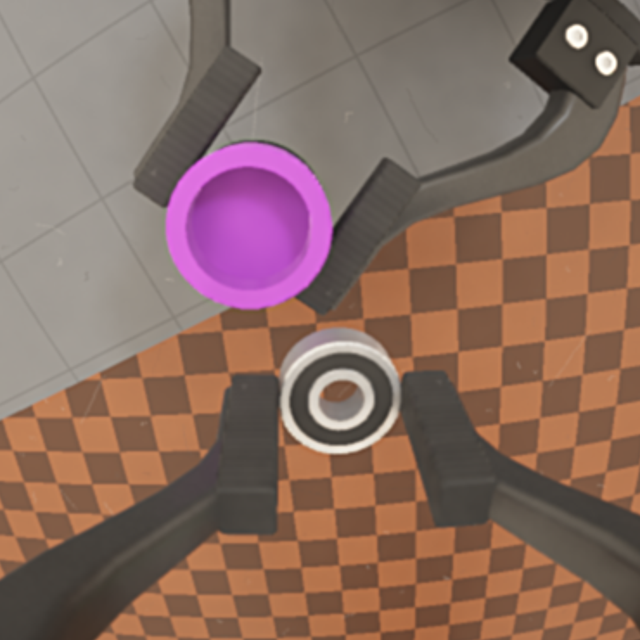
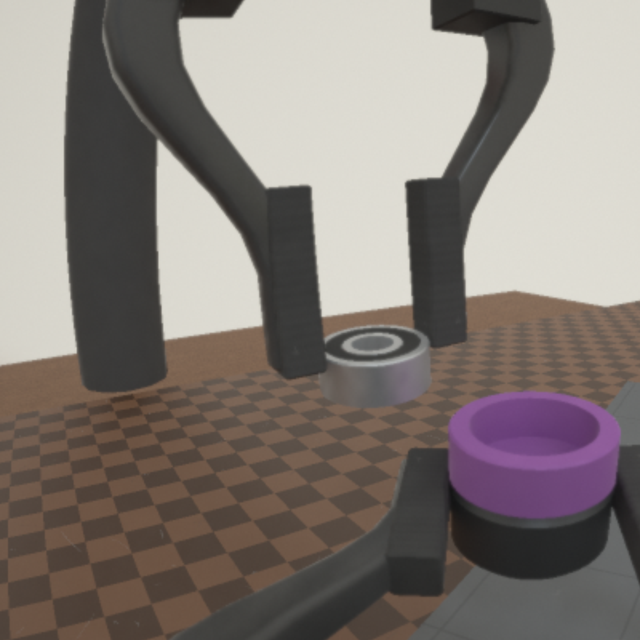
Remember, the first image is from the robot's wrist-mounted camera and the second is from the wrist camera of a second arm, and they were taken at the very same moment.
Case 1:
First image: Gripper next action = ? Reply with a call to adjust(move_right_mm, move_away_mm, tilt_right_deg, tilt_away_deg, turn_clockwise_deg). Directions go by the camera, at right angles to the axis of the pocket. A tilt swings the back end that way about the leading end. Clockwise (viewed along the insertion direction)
adjust(-14.7, -29.3, -2, 2, 0)
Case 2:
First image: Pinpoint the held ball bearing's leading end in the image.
(336, 382)
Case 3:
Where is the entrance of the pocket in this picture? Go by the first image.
(248, 229)
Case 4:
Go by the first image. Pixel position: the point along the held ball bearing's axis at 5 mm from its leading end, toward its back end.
(339, 393)
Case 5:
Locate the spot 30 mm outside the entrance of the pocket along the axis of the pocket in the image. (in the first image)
(235, 273)
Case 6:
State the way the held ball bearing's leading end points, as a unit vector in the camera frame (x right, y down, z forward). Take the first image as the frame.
[-0.02, -0.18, 0.98]
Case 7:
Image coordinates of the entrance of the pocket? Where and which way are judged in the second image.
(534, 424)
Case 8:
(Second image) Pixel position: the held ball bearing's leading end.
(375, 382)
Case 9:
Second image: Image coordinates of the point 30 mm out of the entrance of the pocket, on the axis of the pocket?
(540, 248)
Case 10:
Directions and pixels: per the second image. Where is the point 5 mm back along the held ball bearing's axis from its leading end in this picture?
(373, 359)
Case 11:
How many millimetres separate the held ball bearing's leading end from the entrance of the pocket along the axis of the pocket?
1.8 mm
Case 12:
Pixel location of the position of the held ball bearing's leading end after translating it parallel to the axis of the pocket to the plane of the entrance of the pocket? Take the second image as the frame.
(376, 391)
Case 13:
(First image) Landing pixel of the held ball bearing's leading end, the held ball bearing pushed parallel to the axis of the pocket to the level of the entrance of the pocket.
(335, 378)
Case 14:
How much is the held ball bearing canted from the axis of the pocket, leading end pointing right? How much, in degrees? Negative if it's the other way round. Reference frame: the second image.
0.6
